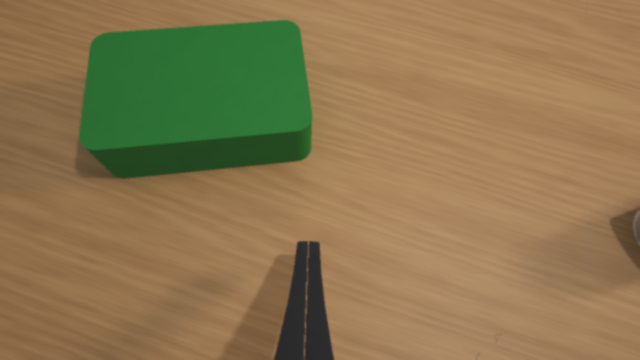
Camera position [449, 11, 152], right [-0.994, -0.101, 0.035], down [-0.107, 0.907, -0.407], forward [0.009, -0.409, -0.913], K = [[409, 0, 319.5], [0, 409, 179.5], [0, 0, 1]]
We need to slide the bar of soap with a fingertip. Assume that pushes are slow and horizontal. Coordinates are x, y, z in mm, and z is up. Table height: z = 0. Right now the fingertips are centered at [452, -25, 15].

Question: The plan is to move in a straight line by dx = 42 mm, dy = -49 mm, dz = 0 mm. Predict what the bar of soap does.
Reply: It slides along with almost no turn.
